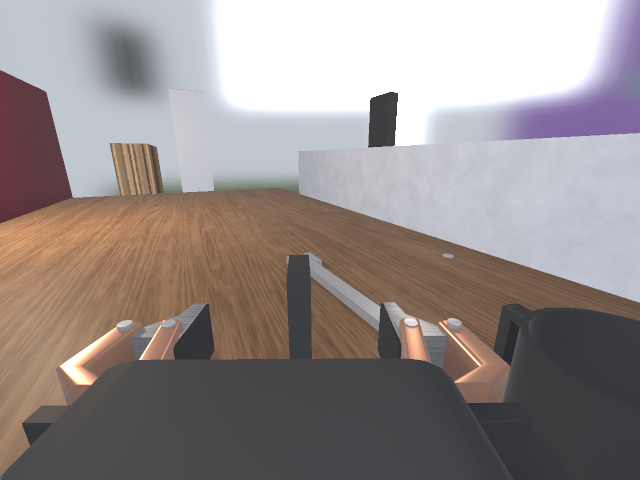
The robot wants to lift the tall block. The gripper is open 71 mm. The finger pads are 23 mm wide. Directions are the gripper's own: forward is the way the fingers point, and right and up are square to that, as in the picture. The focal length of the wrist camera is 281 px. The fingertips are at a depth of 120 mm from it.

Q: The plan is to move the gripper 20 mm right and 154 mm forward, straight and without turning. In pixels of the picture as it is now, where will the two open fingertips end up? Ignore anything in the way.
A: (292, 233) and (366, 232)

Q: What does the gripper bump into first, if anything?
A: The tall block

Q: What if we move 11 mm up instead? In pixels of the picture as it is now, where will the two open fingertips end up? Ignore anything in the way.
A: (209, 304) and (380, 303)

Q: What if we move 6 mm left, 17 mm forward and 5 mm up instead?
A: (211, 298) and (360, 297)

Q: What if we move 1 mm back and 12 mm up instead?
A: (207, 304) and (381, 303)
